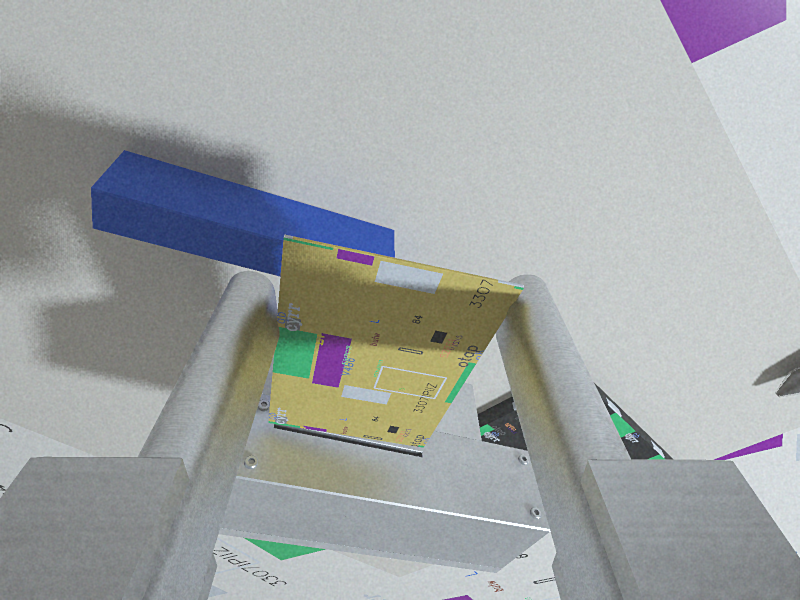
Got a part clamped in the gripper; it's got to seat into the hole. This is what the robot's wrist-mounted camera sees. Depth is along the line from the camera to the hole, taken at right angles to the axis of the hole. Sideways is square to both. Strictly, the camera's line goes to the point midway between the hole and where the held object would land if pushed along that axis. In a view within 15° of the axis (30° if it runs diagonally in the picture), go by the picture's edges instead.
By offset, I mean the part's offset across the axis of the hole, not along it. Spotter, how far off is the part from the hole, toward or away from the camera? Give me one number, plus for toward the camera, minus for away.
+3.2 mm
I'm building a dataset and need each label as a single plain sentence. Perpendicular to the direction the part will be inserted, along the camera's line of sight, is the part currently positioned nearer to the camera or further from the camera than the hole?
It is positioned nearer to the camera.
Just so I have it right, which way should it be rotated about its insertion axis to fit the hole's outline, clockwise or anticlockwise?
Anticlockwise
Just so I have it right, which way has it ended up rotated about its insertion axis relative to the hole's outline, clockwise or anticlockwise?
Clockwise
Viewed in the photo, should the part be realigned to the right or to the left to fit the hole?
Right
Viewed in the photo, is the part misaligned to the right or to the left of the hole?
Left
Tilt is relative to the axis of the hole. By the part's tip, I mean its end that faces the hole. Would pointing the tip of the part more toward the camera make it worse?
No
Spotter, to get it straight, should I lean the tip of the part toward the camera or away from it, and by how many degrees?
Toward the camera, 10°
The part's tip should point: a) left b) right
a
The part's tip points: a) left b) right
b
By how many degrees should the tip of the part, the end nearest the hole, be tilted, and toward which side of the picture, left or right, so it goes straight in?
5° to the left
